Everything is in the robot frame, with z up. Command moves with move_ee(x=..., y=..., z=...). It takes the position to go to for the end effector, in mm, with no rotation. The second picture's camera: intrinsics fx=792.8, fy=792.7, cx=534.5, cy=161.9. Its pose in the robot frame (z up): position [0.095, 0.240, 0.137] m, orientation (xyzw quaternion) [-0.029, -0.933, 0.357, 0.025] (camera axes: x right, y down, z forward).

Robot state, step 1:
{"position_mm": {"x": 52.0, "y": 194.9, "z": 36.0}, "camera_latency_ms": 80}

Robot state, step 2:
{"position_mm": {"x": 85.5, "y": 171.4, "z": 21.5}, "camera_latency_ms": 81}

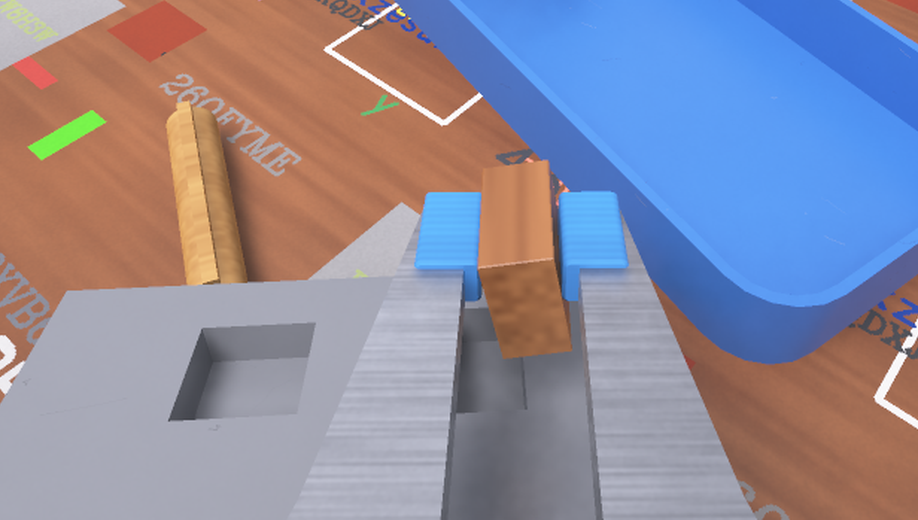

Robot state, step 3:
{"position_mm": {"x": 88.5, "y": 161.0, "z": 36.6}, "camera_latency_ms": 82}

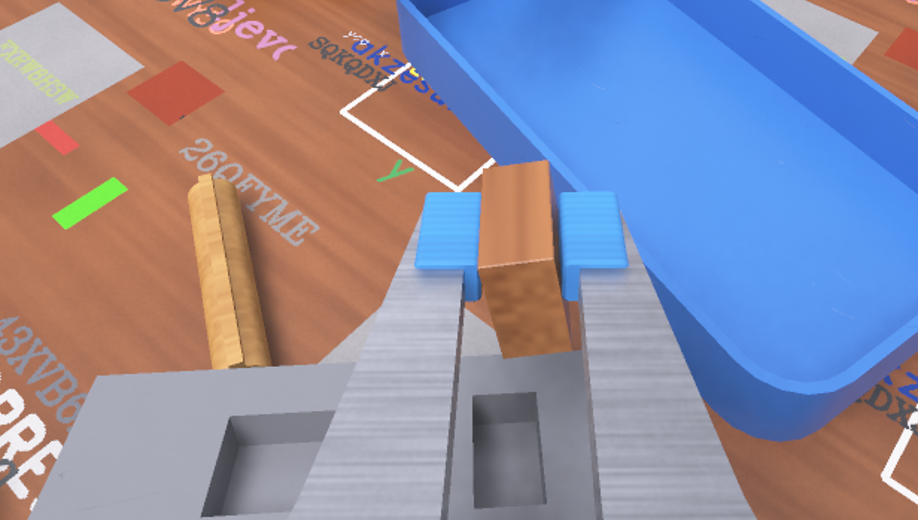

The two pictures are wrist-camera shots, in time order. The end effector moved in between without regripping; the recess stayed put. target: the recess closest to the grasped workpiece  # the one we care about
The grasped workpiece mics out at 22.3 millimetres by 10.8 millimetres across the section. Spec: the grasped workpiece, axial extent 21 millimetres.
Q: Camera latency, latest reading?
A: 82 ms
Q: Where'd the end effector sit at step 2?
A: {"x": 85.5, "y": 171.4, "z": 21.5}
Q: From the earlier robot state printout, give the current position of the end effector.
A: {"x": 88.5, "y": 161.0, "z": 36.6}
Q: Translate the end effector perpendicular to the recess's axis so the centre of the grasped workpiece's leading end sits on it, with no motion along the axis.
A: move_ee(x=93.9, y=164.7, z=37.5)
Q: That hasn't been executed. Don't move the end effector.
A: move_ee(x=88.5, y=161.0, z=36.6)
